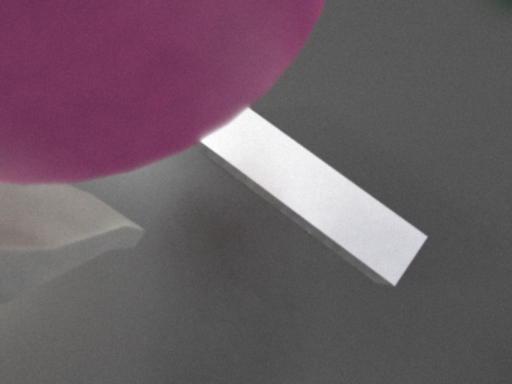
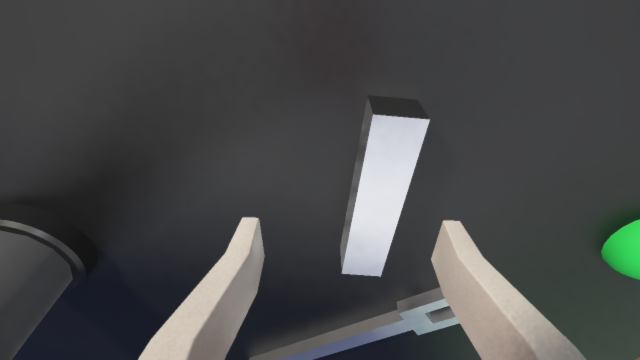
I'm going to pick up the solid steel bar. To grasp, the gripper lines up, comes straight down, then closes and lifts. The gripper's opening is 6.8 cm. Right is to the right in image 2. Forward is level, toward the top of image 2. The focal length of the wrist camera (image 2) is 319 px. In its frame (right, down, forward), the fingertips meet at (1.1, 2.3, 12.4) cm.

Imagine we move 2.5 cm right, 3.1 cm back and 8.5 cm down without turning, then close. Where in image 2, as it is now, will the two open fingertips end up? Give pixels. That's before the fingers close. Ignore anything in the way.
(326, 177) and (429, 179)

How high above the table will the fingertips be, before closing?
1.1 cm

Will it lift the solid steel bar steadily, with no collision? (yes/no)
yes

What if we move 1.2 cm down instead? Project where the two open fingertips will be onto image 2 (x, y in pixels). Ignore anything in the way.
(266, 216) and (428, 219)

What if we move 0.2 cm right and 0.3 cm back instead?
(266, 243) and (439, 246)

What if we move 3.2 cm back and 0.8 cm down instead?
(271, 273) and (417, 276)

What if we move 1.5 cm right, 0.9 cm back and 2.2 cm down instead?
(303, 217) and (451, 219)
